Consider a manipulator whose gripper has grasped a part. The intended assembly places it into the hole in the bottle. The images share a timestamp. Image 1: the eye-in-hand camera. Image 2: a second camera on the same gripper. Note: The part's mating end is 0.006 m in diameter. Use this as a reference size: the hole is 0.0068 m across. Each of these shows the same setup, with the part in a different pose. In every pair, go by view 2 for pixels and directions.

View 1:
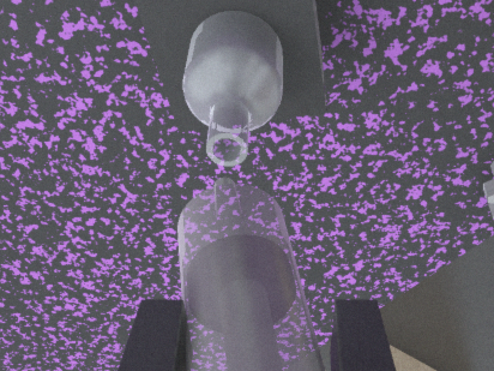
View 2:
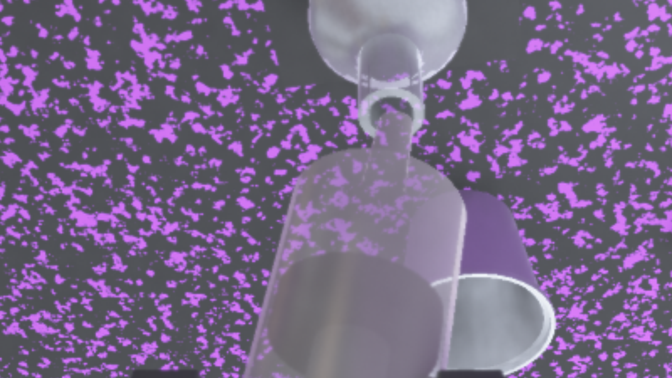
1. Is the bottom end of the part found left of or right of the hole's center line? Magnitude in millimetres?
Right, 0.7 mm
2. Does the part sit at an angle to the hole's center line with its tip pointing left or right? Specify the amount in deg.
Right, 10°
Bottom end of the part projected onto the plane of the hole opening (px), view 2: (394, 90)

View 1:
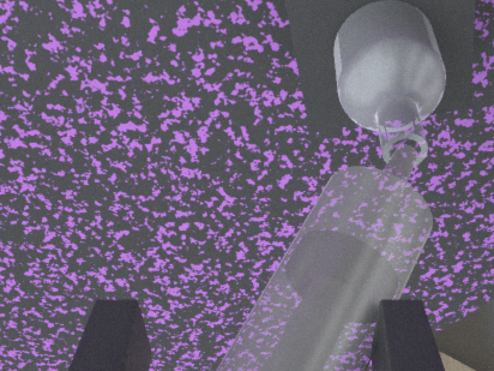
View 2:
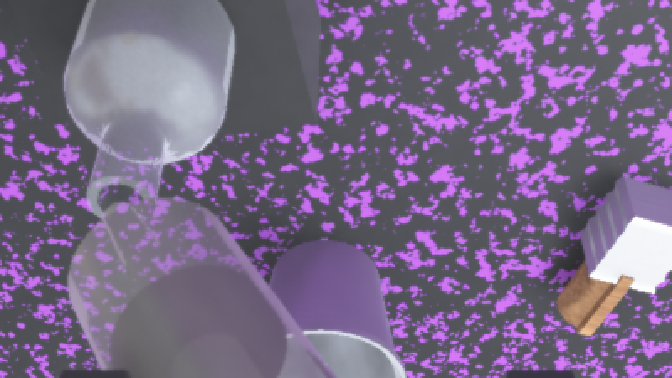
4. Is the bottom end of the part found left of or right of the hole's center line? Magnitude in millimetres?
Right, 0.3 mm
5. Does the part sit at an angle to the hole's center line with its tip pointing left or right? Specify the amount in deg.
Left, 22°
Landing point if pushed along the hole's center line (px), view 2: (121, 207)

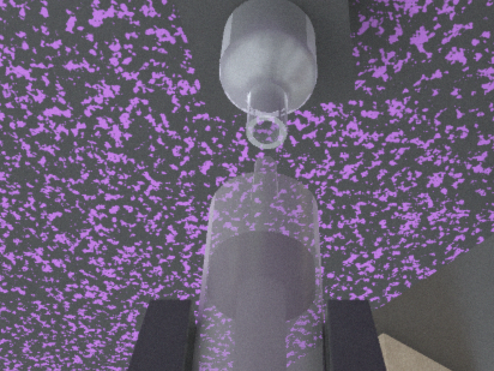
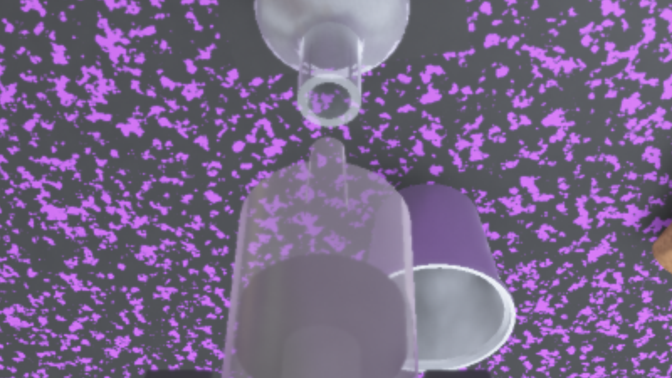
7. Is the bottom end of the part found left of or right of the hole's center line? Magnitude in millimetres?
0.0 mm
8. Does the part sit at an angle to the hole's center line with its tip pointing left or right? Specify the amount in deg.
0°
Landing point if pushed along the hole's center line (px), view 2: (329, 101)

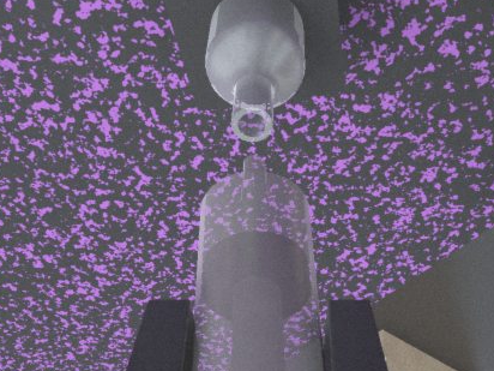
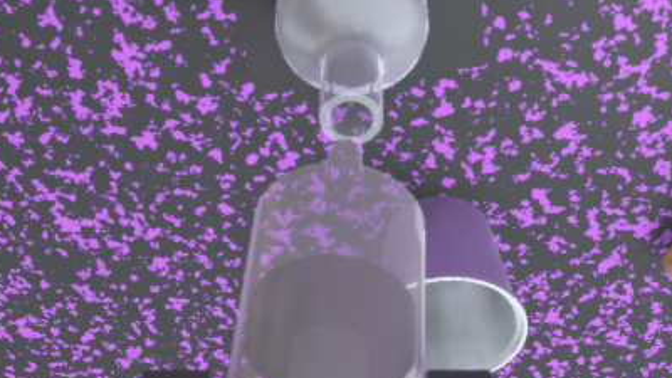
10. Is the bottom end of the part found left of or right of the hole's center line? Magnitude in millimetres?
Left, 0.8 mm
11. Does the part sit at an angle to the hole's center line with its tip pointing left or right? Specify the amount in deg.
Right, 2°
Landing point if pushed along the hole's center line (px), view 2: (346, 106)

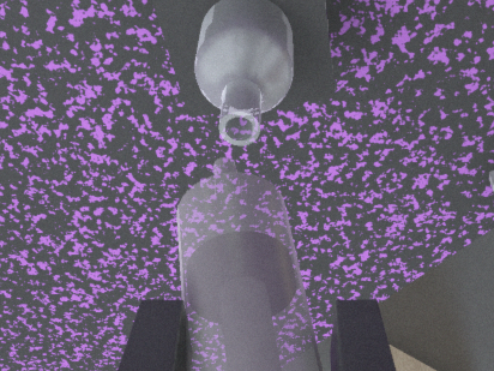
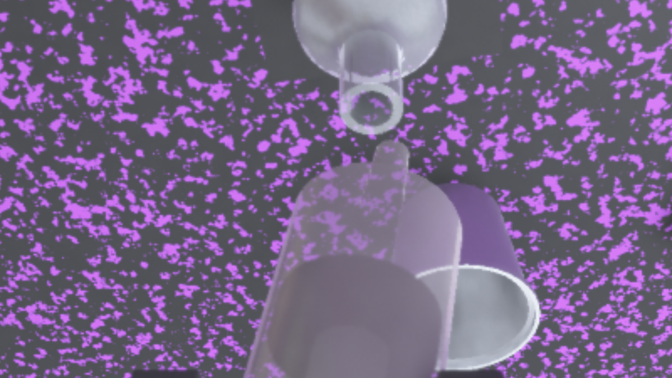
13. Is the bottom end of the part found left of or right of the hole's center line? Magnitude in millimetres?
Right, 2.9 mm
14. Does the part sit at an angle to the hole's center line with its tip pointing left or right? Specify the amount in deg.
Right, 9°
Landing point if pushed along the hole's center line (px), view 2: (390, 102)

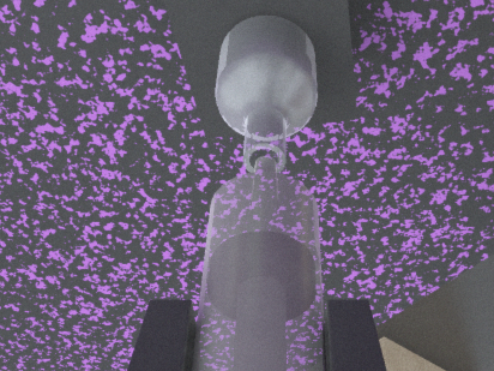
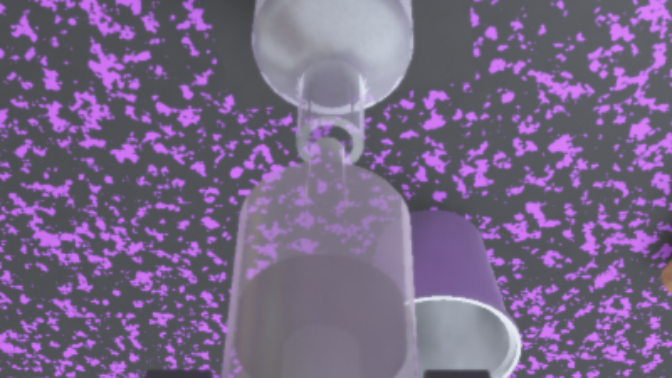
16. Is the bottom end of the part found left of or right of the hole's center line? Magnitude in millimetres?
Left, 0.4 mm
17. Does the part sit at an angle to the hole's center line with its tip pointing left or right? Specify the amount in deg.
0°
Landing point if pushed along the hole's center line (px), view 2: (327, 144)
